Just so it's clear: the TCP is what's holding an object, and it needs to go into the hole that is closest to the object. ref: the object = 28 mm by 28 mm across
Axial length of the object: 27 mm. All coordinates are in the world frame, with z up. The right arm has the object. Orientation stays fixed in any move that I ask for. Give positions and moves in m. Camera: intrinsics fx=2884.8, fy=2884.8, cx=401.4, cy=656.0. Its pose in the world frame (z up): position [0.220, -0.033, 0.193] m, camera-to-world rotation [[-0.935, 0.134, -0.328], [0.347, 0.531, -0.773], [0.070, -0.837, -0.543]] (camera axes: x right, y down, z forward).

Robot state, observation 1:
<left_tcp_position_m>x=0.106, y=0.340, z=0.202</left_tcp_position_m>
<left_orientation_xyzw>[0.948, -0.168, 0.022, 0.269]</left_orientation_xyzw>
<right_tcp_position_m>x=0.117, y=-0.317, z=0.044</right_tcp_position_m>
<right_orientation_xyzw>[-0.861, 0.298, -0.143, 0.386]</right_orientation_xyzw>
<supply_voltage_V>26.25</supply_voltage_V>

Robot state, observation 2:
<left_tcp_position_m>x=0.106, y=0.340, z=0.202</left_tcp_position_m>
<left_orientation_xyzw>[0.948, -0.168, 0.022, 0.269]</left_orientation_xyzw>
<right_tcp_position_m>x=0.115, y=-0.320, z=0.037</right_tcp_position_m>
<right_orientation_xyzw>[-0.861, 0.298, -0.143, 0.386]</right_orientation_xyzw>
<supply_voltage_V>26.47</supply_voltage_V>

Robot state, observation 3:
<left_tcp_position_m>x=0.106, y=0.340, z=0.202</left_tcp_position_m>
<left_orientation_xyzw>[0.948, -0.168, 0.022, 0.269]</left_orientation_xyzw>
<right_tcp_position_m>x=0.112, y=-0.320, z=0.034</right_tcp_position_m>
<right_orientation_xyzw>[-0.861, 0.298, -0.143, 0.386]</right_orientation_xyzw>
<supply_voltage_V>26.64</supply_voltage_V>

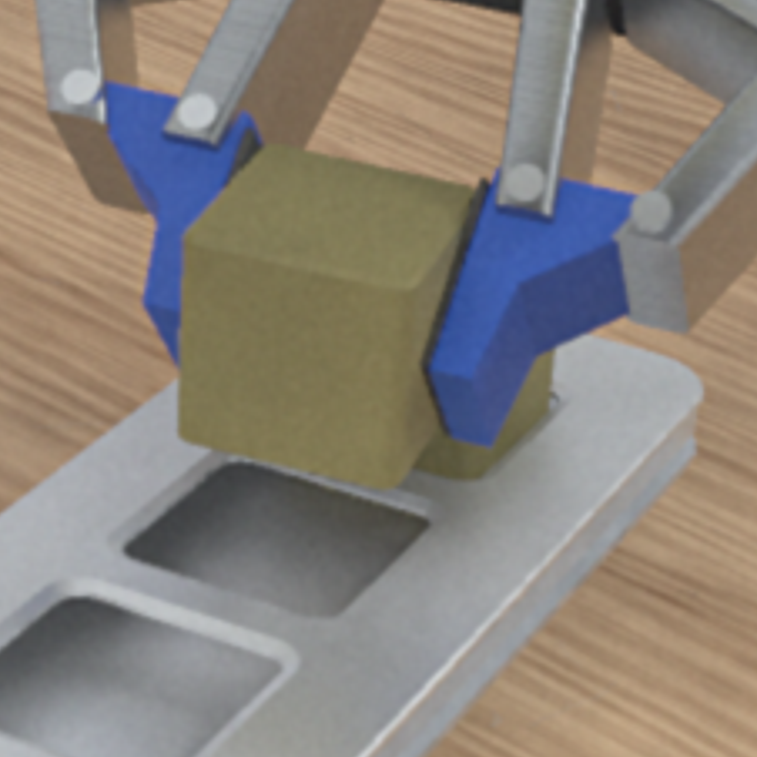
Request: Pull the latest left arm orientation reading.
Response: [0.948, -0.168, 0.022, 0.269]
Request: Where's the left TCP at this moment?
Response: x=0.106, y=0.340, z=0.202
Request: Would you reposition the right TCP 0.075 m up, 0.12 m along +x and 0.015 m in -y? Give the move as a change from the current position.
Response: x=0.120, y=-0.015, z=0.075
